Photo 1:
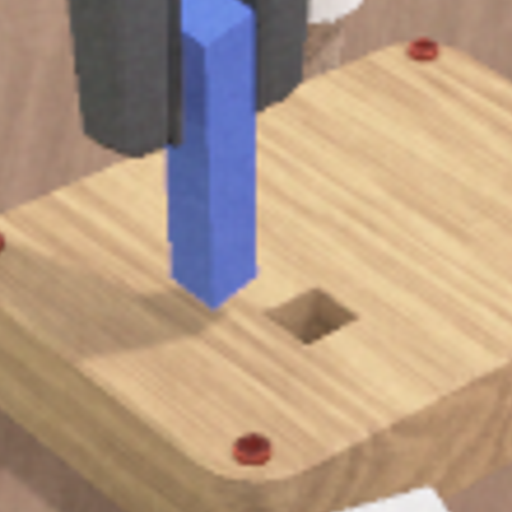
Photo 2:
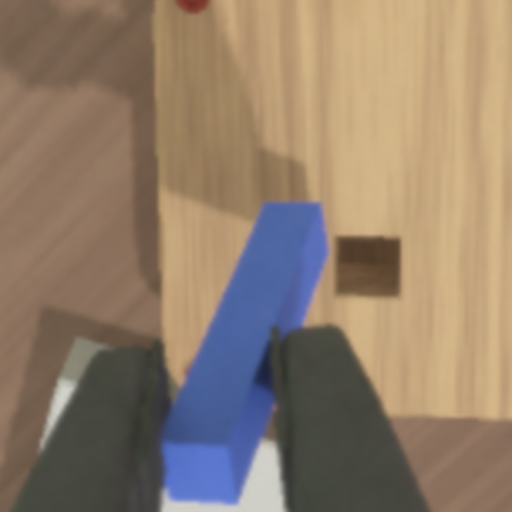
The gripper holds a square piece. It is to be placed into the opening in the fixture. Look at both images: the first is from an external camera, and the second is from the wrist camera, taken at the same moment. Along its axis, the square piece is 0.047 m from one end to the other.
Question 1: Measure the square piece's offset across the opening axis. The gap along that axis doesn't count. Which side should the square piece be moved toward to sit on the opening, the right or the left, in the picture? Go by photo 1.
right

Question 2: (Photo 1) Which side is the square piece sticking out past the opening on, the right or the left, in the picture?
left

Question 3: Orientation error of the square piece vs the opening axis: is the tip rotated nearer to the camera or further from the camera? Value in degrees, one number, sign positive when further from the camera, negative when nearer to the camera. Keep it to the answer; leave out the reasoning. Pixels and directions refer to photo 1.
14

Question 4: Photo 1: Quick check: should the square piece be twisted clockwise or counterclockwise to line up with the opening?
clockwise

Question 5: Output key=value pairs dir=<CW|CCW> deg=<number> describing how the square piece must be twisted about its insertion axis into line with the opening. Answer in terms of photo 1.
dir=CW deg=6
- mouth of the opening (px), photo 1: (310, 314)
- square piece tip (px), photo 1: (213, 277)
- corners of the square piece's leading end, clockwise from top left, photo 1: (170, 277), (214, 244), (257, 276), (213, 310)
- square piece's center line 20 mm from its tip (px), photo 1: (210, 169)
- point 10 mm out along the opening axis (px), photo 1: (311, 249)
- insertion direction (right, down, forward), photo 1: [-0.05, 0.85, 0.52]
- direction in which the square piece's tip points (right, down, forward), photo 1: [-0.06, 0.70, 0.71]
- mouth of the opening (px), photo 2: (367, 267)
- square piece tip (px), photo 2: (296, 227)
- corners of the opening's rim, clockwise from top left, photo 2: (335, 236), (400, 237), (399, 297), (335, 295)
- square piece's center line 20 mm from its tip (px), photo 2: (259, 319)
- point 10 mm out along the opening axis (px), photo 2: (366, 299)
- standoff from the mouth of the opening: 6 mm
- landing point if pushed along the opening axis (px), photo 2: (299, 210)
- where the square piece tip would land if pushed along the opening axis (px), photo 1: (214, 313)

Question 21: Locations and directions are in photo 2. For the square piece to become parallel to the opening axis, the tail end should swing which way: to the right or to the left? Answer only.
right
